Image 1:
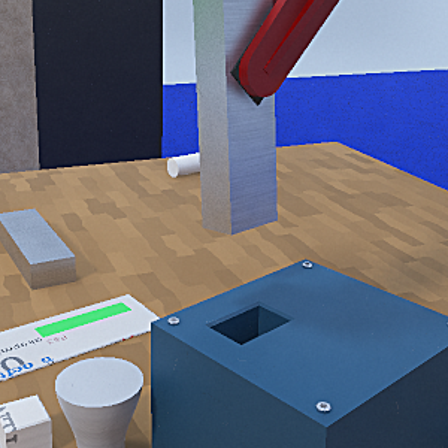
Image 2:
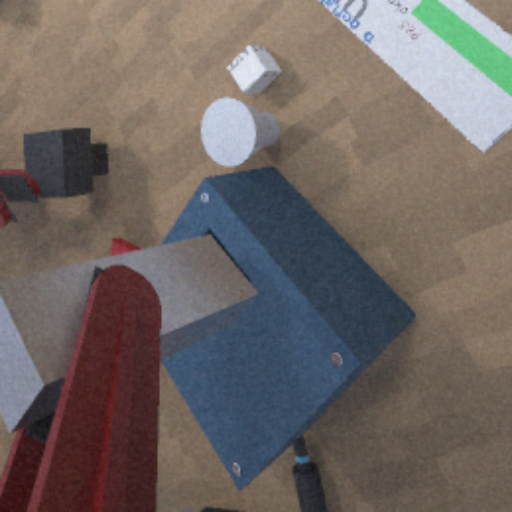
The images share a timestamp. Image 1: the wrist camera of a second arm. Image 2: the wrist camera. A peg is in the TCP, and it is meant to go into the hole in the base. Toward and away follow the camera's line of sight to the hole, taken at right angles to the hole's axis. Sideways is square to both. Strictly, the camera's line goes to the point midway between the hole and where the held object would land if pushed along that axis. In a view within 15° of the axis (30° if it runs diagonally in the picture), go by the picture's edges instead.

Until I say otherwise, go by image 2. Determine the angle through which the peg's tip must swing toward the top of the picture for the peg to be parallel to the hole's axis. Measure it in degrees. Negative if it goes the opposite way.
1.5
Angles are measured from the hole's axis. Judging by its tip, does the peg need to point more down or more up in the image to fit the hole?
up
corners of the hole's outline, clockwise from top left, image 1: (208, 325), (259, 302), (291, 318), (241, 342)
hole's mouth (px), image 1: (250, 321)
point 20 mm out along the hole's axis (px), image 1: (252, 267)
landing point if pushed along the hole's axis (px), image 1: (238, 291)
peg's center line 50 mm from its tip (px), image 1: (235, 86)
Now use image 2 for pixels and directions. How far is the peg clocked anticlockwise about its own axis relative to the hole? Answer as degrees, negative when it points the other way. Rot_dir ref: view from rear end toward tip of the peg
0.8
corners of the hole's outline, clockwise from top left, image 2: (207, 228), (248, 280), (227, 307), (189, 255)
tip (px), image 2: (221, 278)
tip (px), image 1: (240, 224)
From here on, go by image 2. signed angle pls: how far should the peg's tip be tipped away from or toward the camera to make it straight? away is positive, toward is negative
-5.9°
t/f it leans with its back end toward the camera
true
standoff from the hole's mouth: 26.7 mm
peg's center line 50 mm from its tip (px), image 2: (113, 316)
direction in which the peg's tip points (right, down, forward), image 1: [0.04, 0.98, 0.17]
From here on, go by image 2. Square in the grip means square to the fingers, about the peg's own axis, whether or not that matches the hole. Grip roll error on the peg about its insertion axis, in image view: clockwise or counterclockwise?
counterclockwise
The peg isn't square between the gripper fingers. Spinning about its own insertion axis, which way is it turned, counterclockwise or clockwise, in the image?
counterclockwise
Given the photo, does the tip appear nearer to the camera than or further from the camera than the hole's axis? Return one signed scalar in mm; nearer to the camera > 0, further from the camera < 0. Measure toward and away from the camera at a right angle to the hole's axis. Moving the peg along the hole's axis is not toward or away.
23.2
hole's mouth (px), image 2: (217, 267)
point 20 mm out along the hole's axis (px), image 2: (183, 279)
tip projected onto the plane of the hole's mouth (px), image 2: (266, 260)
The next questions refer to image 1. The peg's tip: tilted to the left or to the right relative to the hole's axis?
right
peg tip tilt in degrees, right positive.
3.6
